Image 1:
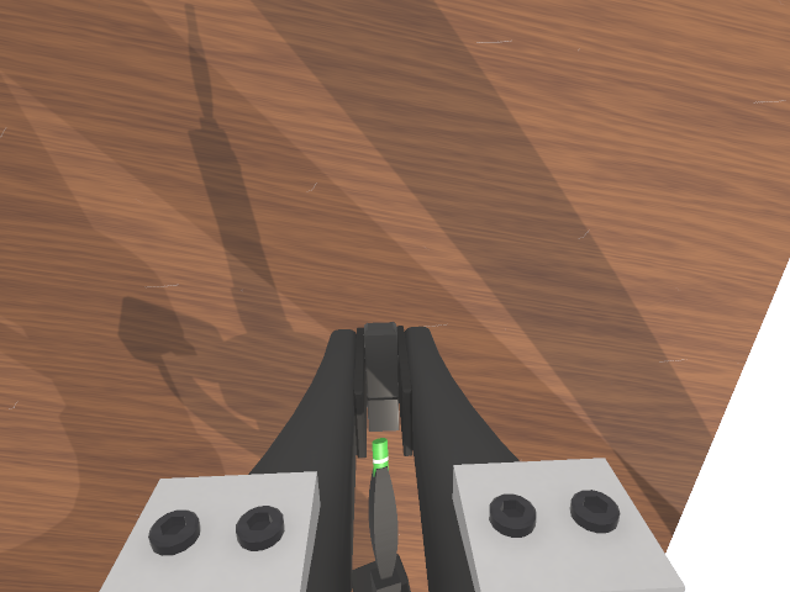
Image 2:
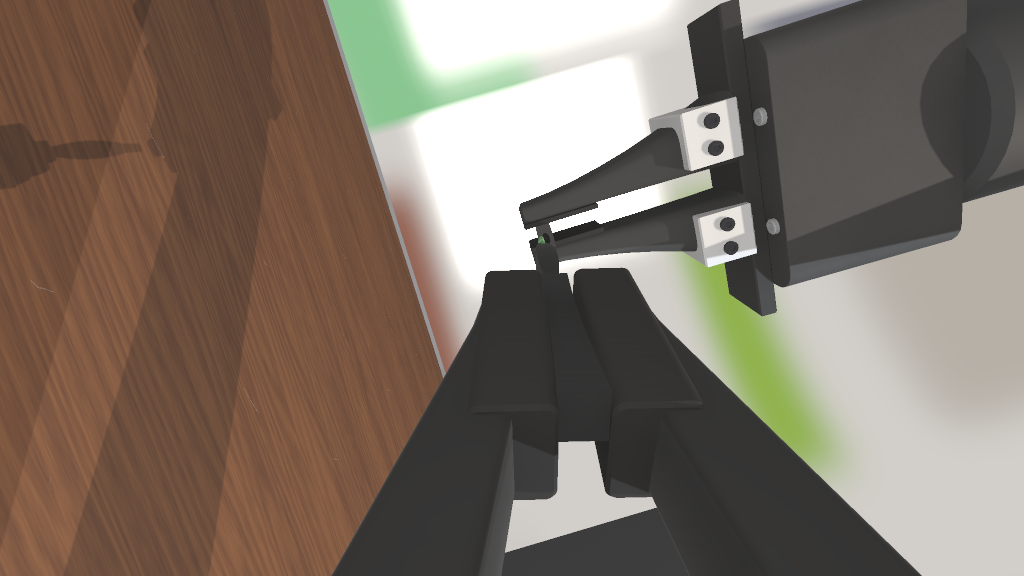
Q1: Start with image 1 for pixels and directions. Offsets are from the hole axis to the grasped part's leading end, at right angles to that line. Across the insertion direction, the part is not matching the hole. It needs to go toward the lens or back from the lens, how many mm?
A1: Toward the lens, 1.7 mm.
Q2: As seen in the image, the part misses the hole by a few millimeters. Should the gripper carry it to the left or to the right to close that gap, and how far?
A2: To the right, 1.0 mm
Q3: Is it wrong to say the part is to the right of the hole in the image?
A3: Yes
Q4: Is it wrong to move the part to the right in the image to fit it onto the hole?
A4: No
